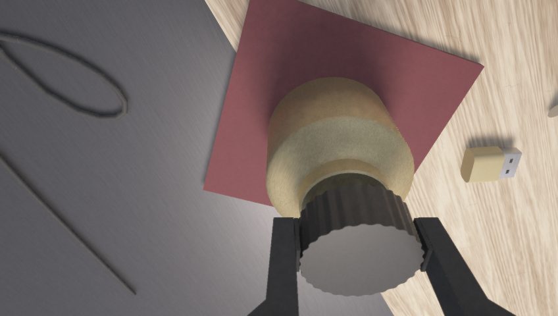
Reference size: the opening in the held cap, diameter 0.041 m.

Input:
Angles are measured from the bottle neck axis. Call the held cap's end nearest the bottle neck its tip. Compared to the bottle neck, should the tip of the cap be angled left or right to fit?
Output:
Left.

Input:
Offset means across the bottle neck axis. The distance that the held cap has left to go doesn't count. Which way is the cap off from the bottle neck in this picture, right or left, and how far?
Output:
Right, 1.3 mm

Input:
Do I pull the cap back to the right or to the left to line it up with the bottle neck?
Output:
left

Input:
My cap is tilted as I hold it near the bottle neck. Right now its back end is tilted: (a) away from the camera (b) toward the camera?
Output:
a
